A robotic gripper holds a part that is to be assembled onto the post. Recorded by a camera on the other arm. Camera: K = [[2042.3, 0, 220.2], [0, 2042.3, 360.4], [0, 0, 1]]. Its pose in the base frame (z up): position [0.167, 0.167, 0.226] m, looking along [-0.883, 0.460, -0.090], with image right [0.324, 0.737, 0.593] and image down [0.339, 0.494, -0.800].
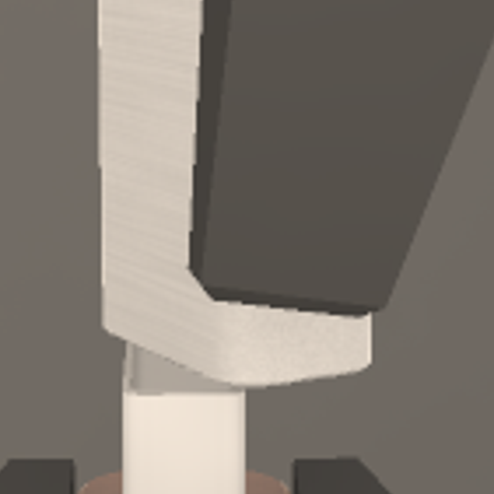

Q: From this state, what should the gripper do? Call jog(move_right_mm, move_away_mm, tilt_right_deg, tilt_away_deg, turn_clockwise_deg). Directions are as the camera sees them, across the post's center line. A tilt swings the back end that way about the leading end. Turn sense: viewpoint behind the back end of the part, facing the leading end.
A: jog(-3.4, -0.9, 0, 0, 29)

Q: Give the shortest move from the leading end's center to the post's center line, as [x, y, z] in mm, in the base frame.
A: [-0.2, -2.8, -2.1]

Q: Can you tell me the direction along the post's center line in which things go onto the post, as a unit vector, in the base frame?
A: [0.10, 0.60, -0.80]

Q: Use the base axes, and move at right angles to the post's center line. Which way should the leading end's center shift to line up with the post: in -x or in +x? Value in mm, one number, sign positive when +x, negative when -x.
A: 0

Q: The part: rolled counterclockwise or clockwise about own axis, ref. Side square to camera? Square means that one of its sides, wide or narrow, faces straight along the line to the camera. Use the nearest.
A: counterclockwise

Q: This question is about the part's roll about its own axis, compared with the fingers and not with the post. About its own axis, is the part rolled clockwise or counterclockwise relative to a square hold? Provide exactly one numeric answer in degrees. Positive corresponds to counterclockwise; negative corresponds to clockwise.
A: 20
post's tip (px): (183, 361)
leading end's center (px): (232, 346)
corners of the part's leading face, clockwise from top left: (88, 325), (230, 306), (388, 368), (234, 392)
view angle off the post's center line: 75 deg
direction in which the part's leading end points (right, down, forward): [0.00, 0.97, 0.25]
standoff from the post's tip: 1 mm
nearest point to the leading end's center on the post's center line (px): (183, 349)
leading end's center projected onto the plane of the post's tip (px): (232, 358)
